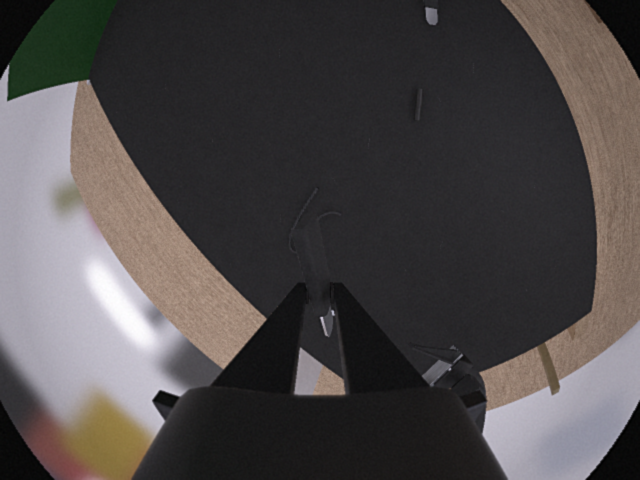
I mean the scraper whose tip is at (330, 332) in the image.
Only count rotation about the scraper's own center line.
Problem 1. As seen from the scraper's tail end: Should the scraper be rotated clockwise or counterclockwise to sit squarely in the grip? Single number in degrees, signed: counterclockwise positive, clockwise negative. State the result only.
16

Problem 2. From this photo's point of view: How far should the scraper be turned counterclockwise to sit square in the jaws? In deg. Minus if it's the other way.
16

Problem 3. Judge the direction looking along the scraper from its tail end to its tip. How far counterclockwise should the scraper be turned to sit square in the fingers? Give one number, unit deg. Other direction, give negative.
16
